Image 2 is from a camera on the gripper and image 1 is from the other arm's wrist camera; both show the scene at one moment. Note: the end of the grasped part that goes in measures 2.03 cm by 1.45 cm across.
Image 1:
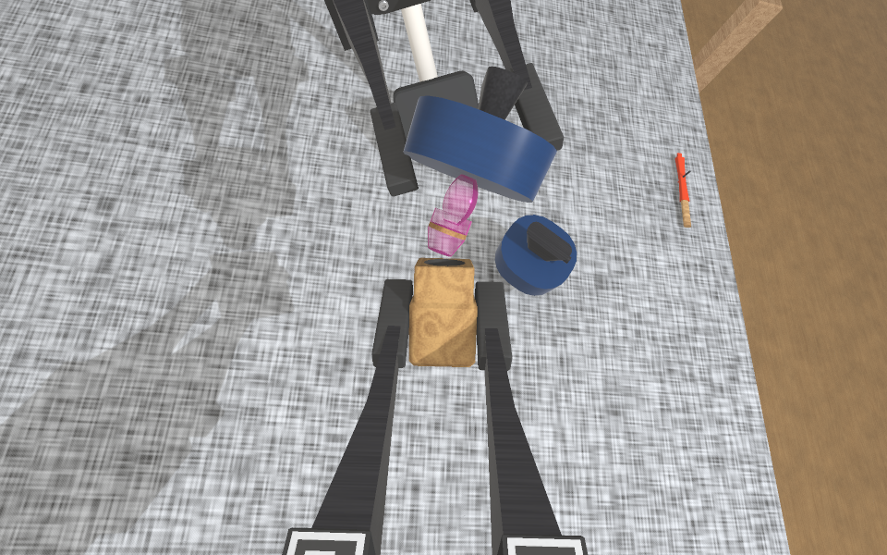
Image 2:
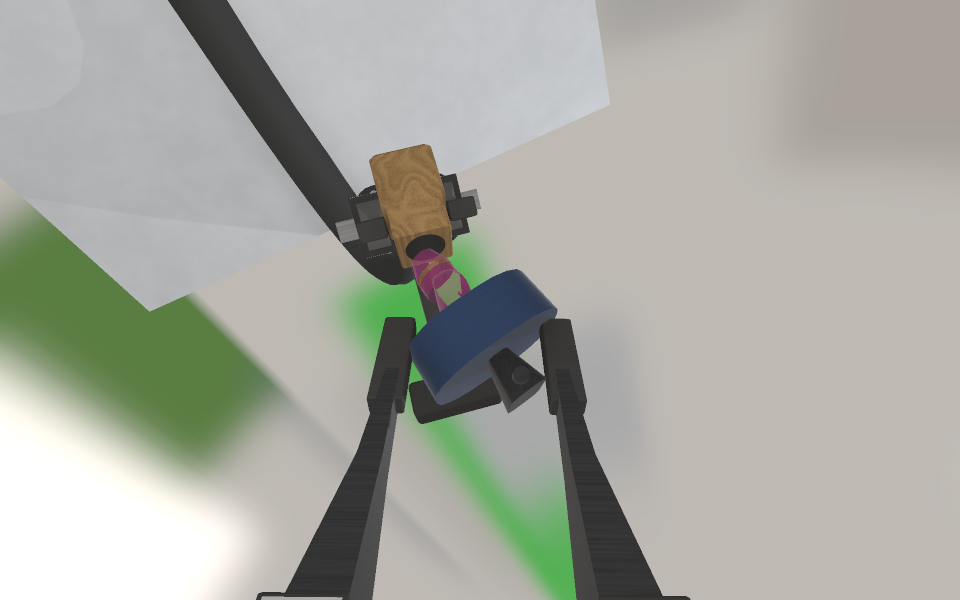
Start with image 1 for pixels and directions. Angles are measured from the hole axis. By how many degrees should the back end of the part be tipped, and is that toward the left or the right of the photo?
19.4°, toward the left.
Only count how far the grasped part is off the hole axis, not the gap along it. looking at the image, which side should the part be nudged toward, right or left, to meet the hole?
right
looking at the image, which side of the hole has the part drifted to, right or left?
left
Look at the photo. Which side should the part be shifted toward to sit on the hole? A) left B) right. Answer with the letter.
B
